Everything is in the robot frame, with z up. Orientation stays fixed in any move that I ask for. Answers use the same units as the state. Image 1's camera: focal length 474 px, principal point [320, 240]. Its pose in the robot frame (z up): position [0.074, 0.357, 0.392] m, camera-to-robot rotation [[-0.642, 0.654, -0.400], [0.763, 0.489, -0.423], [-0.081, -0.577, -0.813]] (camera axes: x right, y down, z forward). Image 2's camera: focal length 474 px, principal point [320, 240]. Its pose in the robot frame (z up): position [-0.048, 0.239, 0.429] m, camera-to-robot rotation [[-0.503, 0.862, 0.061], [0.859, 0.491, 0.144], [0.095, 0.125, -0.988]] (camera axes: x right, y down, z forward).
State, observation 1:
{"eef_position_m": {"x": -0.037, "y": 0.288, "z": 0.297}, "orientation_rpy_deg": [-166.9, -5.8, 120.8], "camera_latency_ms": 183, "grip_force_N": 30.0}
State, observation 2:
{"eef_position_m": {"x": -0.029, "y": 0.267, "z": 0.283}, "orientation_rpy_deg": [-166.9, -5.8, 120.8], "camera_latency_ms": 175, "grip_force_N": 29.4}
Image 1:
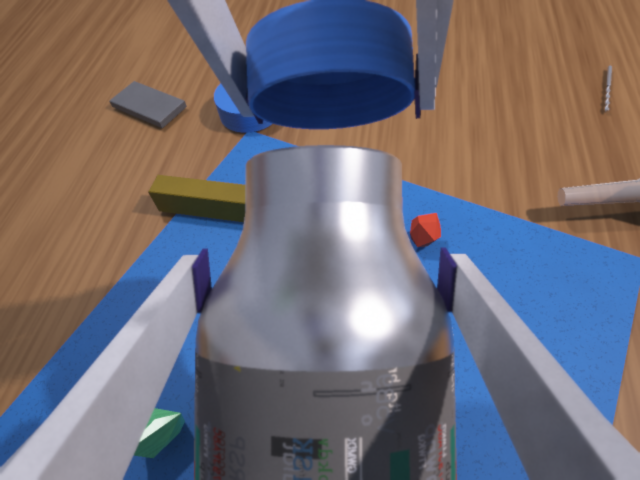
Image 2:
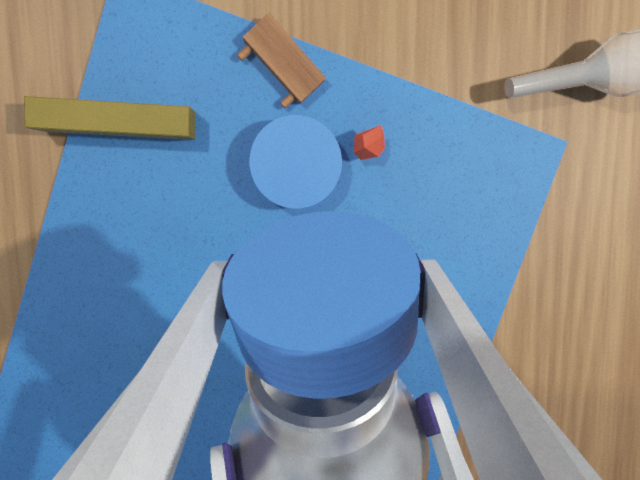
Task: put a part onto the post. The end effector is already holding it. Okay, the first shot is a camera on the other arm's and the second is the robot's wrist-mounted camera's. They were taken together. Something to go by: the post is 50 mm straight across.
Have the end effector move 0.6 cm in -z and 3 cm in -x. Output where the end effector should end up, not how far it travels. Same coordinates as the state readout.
{"x": -0.059, "y": 0.267, "z": 0.277}
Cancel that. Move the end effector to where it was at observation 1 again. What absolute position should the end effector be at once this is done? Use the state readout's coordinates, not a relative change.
{"x": -0.037, "y": 0.288, "z": 0.297}
